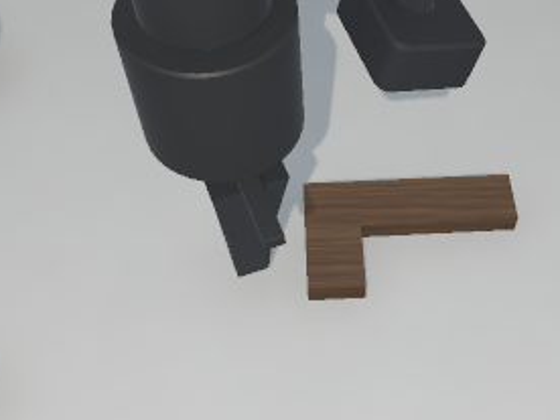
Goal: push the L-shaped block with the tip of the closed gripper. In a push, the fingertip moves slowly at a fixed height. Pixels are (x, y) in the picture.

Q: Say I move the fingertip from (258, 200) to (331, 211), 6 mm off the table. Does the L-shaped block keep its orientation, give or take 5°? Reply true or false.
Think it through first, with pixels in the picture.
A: In the picture, it goes mostly right.
The center of mass is at (391, 219).
The push's line passes through the center of mass.
Pushing right, through the center of mass, slides it with almost no turn.
Answer: true
